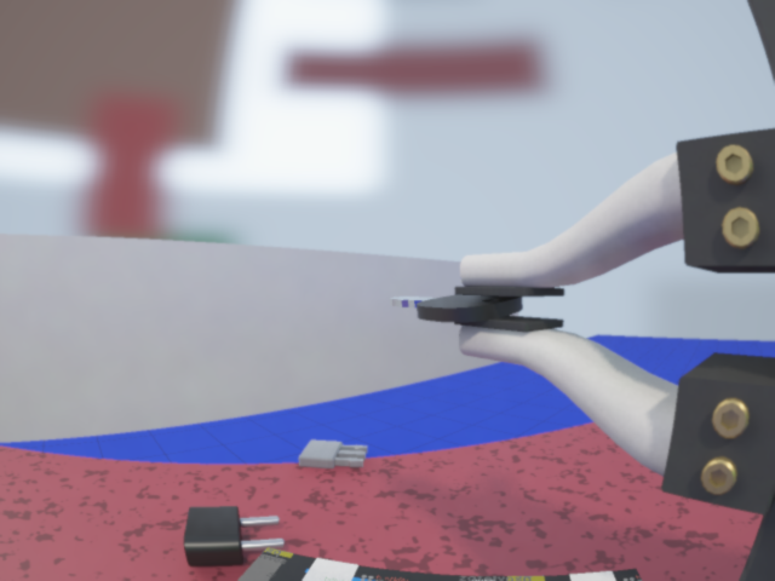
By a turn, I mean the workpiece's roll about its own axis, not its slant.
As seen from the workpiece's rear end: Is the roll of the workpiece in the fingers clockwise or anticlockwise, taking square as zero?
Anticlockwise
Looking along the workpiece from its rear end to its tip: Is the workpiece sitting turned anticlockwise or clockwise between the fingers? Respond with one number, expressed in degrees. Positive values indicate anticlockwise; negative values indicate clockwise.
8
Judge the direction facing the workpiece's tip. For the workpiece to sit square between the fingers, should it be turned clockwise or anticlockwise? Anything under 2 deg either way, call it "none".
Anticlockwise
